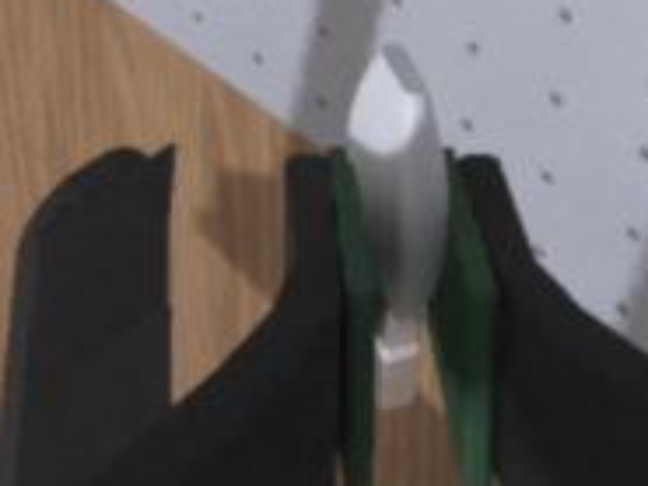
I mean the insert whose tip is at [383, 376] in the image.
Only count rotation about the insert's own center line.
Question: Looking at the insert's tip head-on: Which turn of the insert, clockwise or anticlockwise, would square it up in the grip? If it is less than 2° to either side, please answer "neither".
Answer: anticlockwise

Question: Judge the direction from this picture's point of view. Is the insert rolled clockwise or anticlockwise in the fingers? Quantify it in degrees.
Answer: anticlockwise, 17.9°

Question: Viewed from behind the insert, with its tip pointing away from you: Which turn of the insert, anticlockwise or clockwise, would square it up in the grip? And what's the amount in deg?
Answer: clockwise, 17.9°
